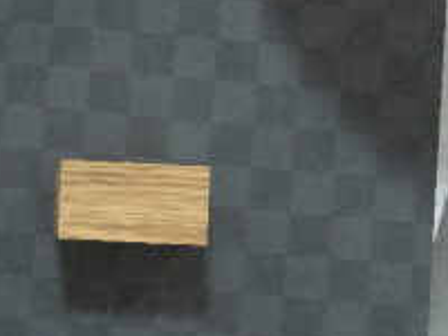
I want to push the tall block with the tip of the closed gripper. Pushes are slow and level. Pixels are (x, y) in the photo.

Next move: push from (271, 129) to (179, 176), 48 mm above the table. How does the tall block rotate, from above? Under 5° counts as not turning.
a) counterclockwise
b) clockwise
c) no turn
c
